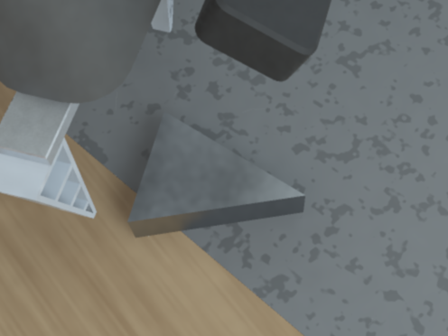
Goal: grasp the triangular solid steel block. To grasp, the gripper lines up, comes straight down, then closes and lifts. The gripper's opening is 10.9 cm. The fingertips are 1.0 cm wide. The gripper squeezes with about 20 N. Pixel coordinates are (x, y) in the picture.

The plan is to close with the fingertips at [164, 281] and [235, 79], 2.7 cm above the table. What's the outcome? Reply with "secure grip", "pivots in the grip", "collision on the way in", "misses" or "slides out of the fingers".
misses
